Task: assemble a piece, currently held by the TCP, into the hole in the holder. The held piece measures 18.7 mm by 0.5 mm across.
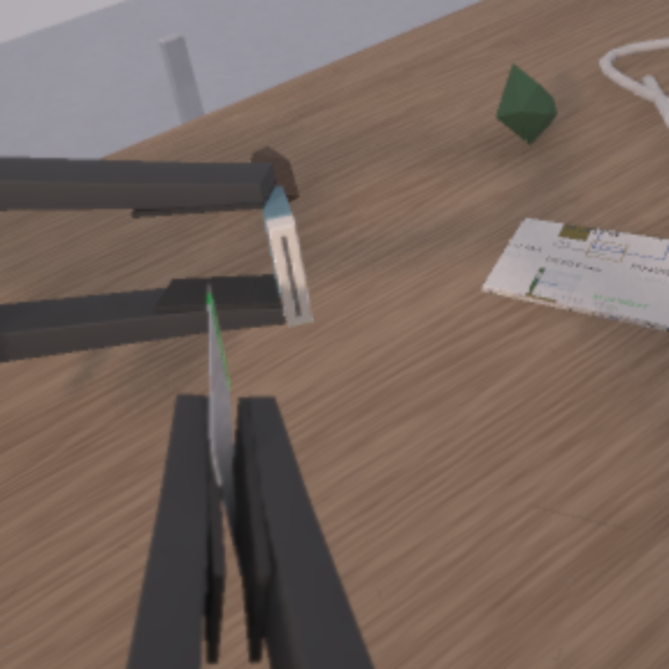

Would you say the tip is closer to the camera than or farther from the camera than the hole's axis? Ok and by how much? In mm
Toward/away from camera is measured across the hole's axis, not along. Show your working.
Tip at (218, 327), hole at (291, 277)
Gap along the axis ≈ 8.4 mm
Pushed straight in, it lands at (216, 306)
Its miss has a component of 14.3 px farther from the camera
Scale that way ≈ 4.17 px/mm
Offset = 14.3 / 4.17 = 3.4 mm
Answer: 3.4 mm farther

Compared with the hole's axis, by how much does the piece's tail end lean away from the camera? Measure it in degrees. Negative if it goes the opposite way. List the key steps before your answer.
Tip at (218, 327)
50 mm back along its center line: (225, 478)
If it were straight, that would be at (234, 511)
The difference has a component of 33.2 px closer to the camera
At about 5.81 px/mm, that's 33.2 / 5.81 = 5.7 mm
Its tail end leans asin(5.7 / 50) = 7° that way, so its tip points farther from the camera
Answer: -7

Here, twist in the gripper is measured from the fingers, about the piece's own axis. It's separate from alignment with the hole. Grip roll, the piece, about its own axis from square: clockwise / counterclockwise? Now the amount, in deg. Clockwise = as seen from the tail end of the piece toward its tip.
15 deg counterclockwise

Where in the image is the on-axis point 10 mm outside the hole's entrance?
(298, 300)
